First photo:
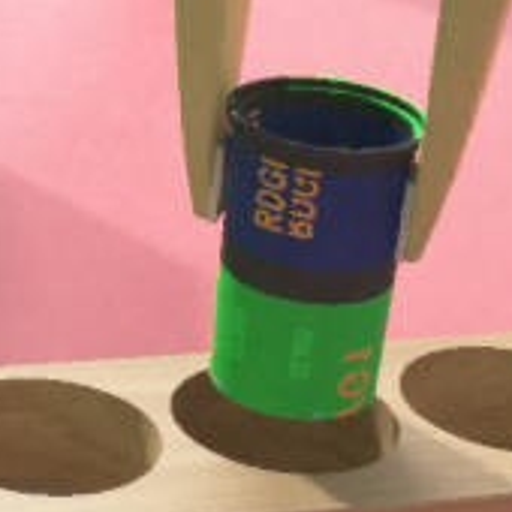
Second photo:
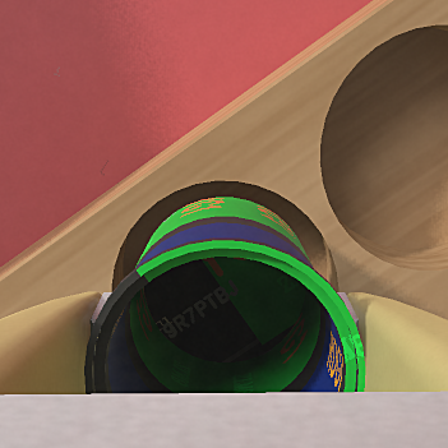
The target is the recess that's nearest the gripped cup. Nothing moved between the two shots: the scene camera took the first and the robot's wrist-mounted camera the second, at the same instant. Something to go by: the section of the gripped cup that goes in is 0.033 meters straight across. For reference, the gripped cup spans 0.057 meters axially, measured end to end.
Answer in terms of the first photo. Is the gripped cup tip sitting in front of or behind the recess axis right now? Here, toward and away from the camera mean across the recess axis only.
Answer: behind

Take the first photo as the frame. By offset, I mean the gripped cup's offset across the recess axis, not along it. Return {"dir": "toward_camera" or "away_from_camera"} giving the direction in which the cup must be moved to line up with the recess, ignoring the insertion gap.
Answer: {"dir": "toward_camera"}
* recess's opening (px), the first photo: x=284, y=415
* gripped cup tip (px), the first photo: x=292, y=378
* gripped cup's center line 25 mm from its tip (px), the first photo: x=307, y=263
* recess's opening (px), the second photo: x=226, y=297
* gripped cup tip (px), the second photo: x=225, y=284
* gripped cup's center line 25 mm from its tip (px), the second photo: x=225, y=319
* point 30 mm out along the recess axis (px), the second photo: x=226, y=340
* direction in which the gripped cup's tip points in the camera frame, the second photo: [-0.07, -0.39, 0.92]
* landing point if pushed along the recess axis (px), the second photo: x=225, y=277
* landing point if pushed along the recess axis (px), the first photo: x=288, y=406
